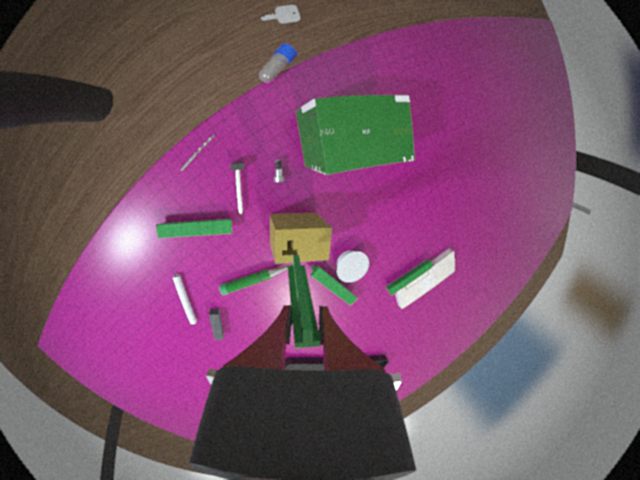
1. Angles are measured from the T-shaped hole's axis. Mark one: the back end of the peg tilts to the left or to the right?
left
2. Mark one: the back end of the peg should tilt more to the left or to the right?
right
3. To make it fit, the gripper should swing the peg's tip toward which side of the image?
Left
